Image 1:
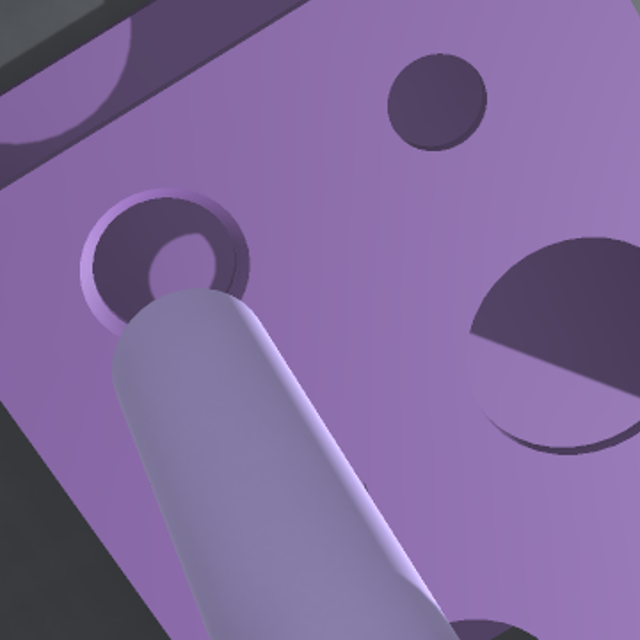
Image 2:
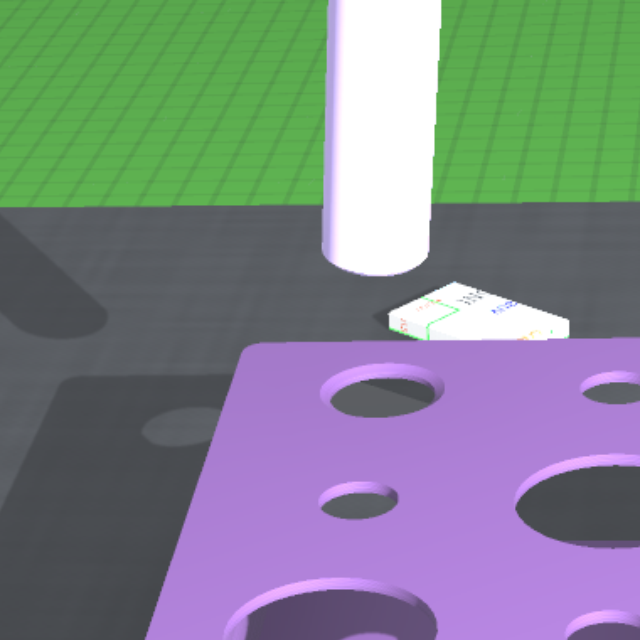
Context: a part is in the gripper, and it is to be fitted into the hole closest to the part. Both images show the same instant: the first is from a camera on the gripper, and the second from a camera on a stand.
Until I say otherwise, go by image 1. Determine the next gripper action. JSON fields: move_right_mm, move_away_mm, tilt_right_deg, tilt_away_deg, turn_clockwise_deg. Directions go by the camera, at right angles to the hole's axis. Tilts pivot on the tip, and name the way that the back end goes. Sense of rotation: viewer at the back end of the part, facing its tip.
{"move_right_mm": -0.1, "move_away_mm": -0.3, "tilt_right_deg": -6, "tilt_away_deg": -2, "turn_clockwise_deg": 0}
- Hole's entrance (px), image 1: (165, 268)
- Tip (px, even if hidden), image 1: (189, 359)
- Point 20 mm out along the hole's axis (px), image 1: (180, 330)
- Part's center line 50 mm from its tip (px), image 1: (312, 606)
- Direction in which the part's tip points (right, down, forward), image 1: [-0.22, -0.23, 0.95]
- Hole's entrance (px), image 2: (382, 389)
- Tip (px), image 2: (374, 254)
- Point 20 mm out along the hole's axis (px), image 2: (376, 291)
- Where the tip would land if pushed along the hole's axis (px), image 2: (382, 390)
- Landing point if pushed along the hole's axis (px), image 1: (166, 270)

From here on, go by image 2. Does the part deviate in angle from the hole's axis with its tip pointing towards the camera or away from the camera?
Away
